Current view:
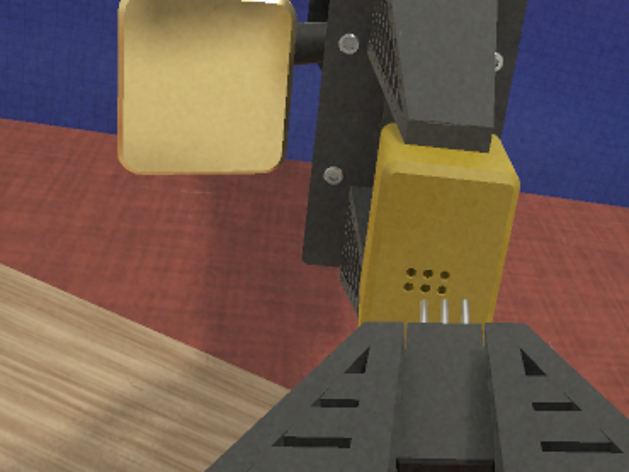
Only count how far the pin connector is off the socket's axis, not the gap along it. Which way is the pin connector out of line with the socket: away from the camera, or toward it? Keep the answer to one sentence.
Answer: It is out of line toward the camera.
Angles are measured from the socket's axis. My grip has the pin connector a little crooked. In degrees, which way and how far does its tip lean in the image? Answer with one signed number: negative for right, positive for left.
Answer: -5°
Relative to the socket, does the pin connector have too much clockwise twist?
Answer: No.
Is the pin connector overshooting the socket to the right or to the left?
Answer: right
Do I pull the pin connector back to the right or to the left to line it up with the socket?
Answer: left
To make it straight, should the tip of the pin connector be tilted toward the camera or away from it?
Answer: The tip should be tilted 3° toward the camera.
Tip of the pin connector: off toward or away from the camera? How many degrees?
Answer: Away, 3°
